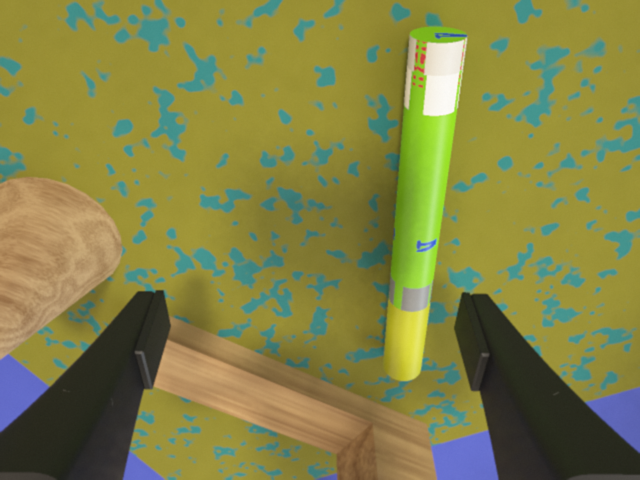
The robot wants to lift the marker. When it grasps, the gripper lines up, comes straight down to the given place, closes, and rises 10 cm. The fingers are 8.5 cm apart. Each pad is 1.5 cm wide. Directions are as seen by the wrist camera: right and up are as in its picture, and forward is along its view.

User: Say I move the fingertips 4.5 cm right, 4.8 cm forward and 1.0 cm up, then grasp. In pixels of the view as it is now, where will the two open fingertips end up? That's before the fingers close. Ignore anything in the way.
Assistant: [320, 265] and [543, 267]

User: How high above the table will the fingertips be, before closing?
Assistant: 0.5 cm

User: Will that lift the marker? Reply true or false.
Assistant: true

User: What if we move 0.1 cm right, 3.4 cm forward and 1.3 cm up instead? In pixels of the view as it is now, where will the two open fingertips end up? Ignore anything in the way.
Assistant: [195, 258] and [435, 260]

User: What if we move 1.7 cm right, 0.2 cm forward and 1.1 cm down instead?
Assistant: [225, 345] and [511, 347]

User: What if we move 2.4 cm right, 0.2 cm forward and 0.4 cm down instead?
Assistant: [250, 321] and [535, 323]
